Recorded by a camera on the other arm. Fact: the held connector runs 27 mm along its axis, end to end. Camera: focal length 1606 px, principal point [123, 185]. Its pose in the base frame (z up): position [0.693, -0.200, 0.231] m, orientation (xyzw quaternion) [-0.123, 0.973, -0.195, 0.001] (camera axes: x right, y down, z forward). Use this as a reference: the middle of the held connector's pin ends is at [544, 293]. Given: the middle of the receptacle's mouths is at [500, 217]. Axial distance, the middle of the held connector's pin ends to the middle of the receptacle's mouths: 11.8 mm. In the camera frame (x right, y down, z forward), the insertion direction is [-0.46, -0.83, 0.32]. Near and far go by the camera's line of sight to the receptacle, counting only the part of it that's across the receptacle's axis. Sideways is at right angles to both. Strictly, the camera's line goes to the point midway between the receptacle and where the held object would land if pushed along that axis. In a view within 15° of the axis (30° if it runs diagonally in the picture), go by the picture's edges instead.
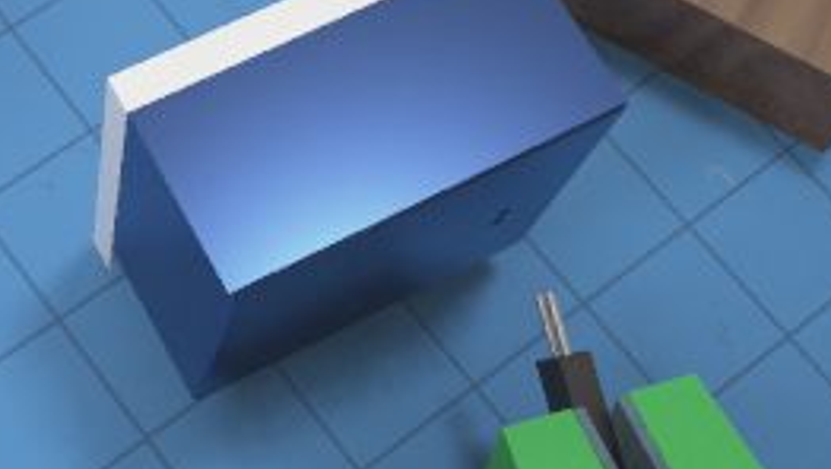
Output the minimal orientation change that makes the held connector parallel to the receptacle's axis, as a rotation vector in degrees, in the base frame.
[11, 10, 11]
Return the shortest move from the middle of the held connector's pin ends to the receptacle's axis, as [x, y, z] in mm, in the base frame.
[-0.3, -0.2, 0.4]
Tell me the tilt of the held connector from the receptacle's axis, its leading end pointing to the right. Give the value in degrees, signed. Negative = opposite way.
16
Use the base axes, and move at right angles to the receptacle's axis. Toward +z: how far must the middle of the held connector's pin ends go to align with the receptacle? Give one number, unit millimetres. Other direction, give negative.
0
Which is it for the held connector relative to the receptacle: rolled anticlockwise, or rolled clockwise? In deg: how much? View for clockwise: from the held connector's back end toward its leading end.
Hard to tell from this view: probably between 9° clockwise and 31° anticlockwise. I'd look again from closer, or from another side.
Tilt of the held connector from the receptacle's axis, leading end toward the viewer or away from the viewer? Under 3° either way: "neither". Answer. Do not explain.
Toward
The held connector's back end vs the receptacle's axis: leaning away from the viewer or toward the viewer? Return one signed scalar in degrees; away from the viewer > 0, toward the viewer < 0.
9
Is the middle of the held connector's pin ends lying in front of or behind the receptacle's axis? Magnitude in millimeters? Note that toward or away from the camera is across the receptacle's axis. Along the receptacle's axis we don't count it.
Hard to tell from this view: somewhere between 7 mm in front and 3 mm behind. I'd look again from closer, or from another side.
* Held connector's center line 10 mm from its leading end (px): [565, 366]
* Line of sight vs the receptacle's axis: 79°
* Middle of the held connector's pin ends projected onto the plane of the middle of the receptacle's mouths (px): [497, 219]
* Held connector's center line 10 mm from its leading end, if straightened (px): [585, 358]
